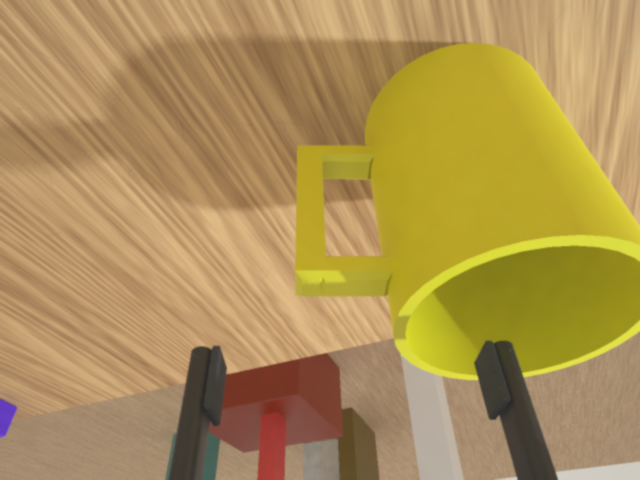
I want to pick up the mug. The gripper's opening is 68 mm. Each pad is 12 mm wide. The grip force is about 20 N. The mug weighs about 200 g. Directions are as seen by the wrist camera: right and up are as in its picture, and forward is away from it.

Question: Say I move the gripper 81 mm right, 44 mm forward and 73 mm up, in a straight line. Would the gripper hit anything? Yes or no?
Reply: Yes

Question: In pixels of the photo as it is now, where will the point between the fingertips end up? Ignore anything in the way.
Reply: [566, 122]
